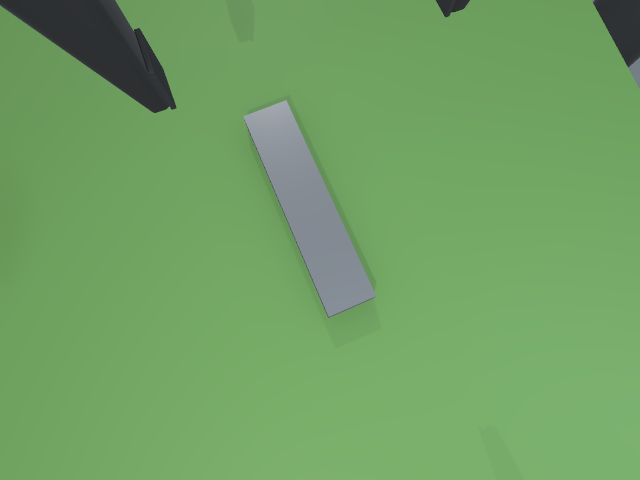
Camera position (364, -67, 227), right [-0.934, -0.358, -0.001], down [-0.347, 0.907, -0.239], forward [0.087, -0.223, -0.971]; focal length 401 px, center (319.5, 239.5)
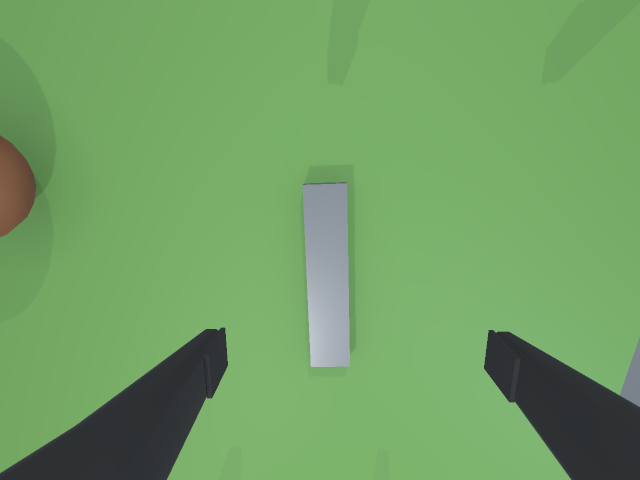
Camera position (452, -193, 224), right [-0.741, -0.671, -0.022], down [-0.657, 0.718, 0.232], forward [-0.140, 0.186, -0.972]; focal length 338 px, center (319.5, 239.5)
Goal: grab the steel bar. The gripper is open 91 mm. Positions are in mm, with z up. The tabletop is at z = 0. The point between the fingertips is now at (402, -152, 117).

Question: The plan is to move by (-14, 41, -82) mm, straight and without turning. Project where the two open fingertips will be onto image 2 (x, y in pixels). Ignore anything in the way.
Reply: (241, 331) and (389, 333)

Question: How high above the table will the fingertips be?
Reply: 35 mm

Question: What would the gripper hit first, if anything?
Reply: Nothing
